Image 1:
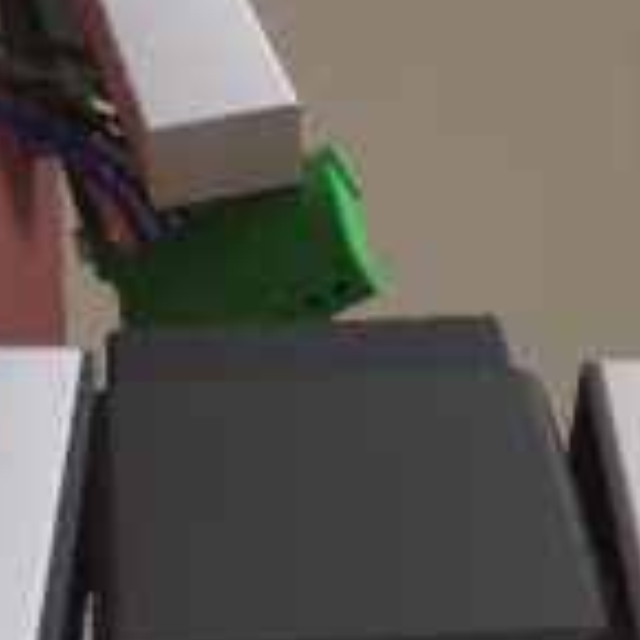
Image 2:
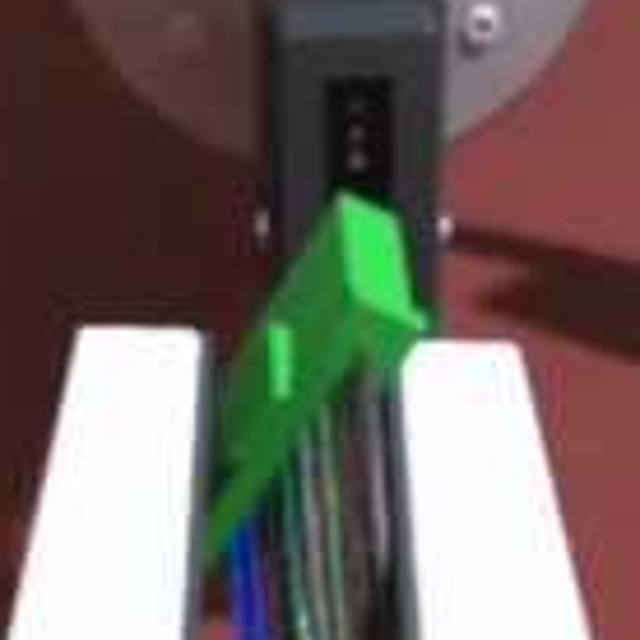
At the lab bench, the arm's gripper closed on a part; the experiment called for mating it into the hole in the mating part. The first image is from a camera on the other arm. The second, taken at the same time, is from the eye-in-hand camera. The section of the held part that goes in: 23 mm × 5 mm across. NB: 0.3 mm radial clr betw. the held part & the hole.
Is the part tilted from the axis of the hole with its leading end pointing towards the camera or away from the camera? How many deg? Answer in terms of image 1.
1° away
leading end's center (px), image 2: [292, 323]
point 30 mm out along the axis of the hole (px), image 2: [377, 402]
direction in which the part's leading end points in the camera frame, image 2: [0.02, -0.56, 0.83]
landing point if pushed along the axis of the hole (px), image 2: [290, 243]
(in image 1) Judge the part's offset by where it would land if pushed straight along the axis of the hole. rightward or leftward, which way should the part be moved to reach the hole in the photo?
rightward
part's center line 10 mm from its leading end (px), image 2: [296, 394]
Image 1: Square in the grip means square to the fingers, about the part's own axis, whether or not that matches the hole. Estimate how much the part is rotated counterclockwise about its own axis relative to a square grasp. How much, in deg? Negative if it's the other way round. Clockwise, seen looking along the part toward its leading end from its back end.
-26
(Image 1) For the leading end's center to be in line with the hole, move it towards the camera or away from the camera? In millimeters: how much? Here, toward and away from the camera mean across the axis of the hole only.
5.1 mm towards
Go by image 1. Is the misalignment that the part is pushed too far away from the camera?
Yes
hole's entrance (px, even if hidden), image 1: [301, 384]
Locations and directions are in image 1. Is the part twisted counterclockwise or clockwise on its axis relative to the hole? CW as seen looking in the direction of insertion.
clockwise
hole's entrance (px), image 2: [358, 212]
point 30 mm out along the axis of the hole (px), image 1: [267, 178]
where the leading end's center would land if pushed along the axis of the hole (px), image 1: [266, 438]
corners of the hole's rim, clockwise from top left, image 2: [323, 76], [394, 74], [390, 337], [324, 338]
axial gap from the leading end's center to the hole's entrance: 13.6 mm
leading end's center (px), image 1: [252, 335]
